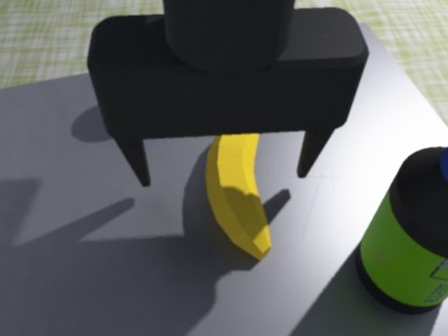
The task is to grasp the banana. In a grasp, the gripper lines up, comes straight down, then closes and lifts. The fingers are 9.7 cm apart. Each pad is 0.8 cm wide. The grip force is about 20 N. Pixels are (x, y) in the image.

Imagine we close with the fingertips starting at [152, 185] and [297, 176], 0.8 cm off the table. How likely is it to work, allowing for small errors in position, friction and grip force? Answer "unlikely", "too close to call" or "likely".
likely
